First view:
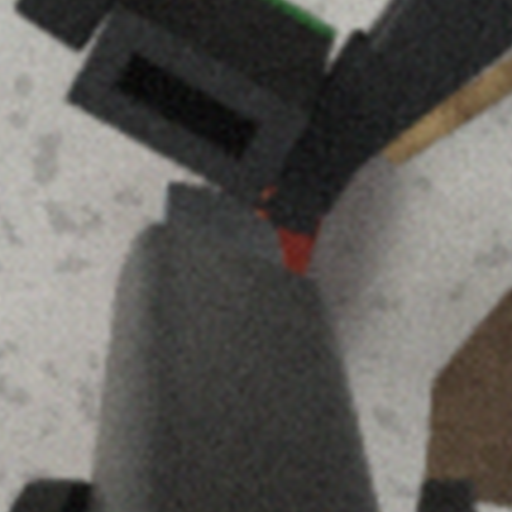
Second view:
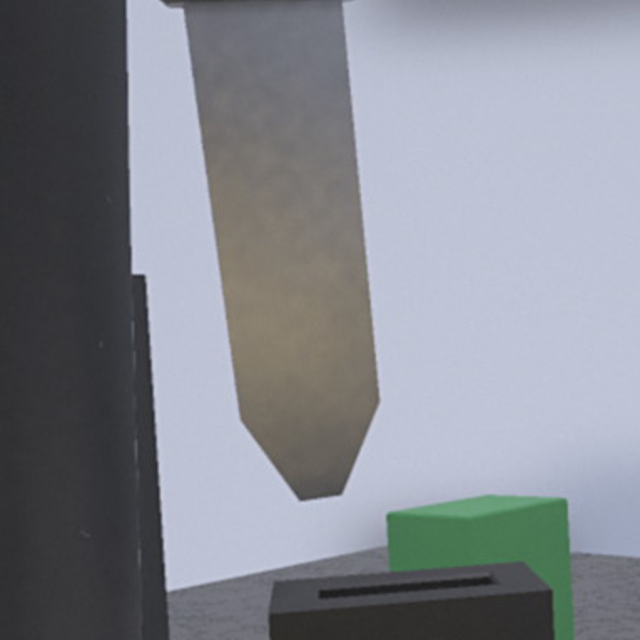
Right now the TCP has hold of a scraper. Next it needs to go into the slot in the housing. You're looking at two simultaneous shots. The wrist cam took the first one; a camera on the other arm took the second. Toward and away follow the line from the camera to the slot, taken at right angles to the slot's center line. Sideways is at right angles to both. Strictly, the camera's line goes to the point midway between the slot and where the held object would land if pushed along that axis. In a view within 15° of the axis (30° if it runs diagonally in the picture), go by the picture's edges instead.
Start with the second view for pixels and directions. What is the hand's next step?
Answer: Swing the scraper's rear end 3° right and 14° to the far side, pivoting on its tip. Twist it 6° clockwise, as seen from its rear end. Shift the scraper 6.9 mm right and 3.2 mm to the near side. Then slide it straight in.
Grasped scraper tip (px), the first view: (219, 194)
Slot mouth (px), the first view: (187, 108)
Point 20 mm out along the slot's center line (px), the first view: (153, 180)
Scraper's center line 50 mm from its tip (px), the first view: (226, 325)
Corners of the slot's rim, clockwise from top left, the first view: (133, 53), (260, 126), (240, 161), (113, 89)
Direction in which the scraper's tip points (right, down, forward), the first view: [-0.17, -0.35, 0.92]
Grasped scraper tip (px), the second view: (320, 497)
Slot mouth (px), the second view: (406, 585)
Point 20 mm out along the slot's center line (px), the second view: (394, 348)
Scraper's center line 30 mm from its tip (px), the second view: (278, 137)
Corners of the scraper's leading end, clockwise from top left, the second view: (298, 499), (341, 492), (342, 495), (299, 501)
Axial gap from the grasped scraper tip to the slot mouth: 7.5 mm
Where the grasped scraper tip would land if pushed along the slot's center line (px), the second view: (325, 583)
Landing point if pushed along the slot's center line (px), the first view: (229, 167)

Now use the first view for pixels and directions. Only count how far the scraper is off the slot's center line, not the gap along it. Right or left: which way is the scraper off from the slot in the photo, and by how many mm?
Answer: Right, 6.4 mm

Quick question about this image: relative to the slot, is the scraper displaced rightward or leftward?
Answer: It's displaced rightward.
